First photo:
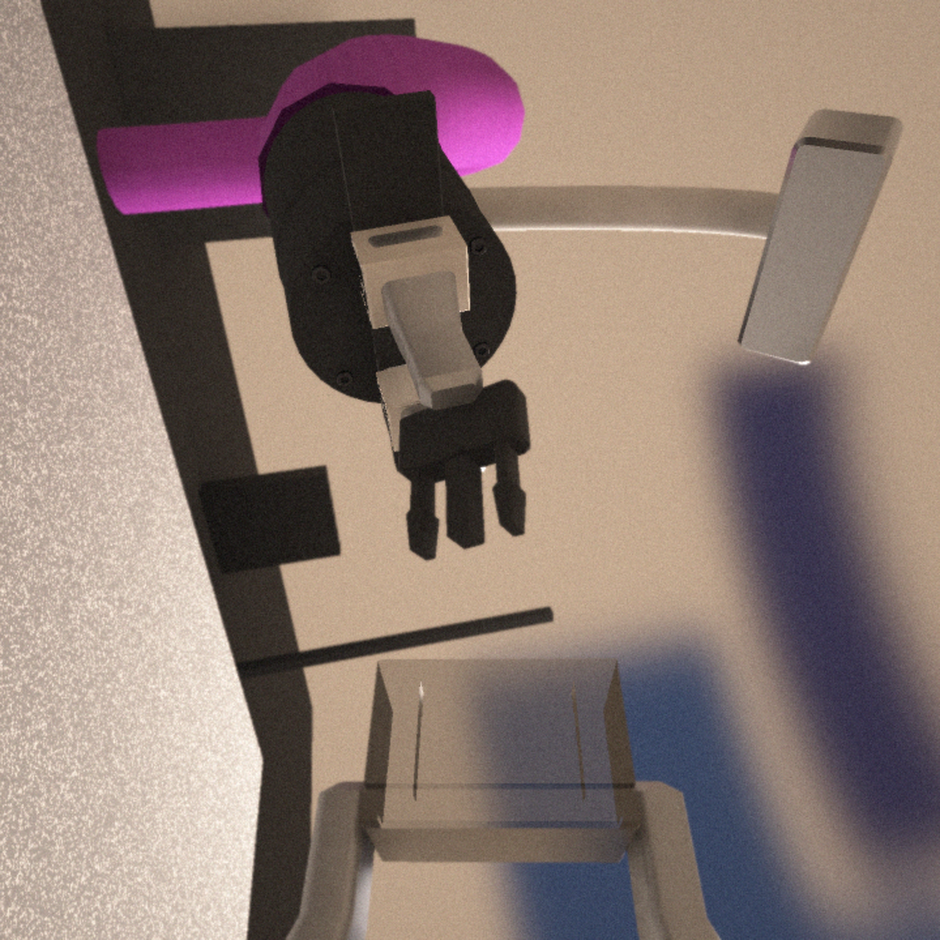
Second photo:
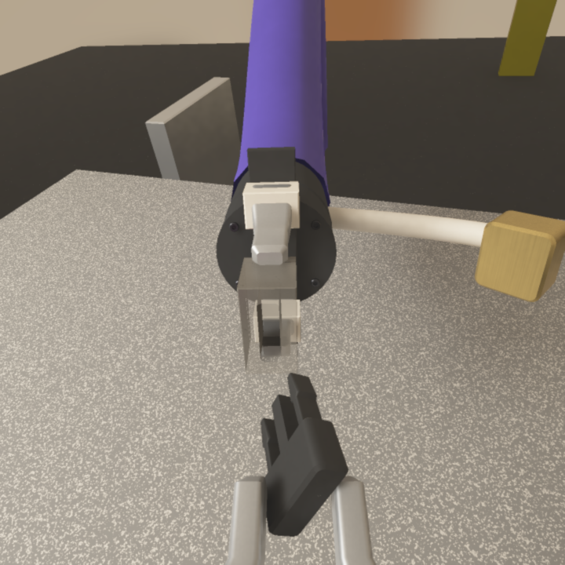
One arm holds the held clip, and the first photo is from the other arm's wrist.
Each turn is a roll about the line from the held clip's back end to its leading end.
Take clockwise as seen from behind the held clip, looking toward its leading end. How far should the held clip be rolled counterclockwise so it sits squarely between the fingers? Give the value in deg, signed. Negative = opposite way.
27.1
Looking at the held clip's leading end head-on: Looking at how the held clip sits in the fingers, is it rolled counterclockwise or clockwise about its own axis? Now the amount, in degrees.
Counterclockwise, 27.1°
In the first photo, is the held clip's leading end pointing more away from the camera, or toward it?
Toward
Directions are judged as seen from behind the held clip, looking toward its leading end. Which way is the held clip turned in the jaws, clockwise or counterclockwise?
Clockwise
